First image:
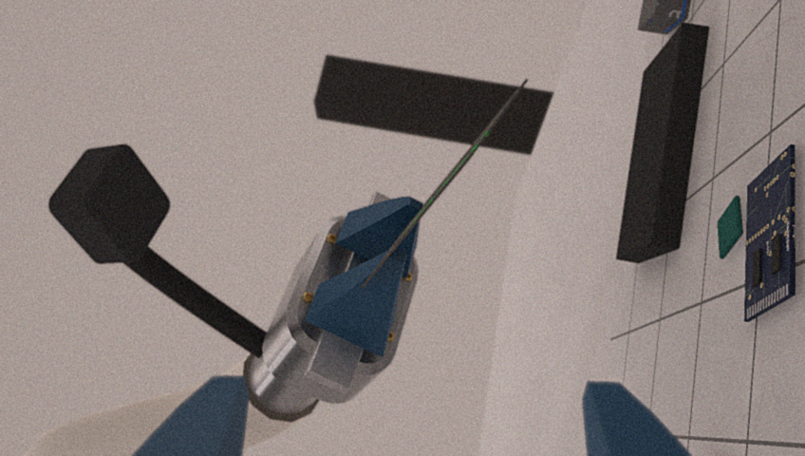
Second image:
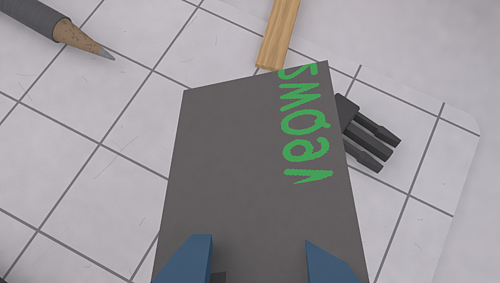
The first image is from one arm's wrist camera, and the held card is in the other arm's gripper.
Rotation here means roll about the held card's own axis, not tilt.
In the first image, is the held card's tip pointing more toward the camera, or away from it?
toward

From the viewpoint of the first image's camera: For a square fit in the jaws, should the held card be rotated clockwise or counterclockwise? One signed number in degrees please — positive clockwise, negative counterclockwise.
-15

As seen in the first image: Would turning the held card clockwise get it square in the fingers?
no

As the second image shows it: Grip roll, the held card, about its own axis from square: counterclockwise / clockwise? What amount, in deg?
counterclockwise, 15°

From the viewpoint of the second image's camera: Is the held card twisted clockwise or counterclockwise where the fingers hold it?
counterclockwise
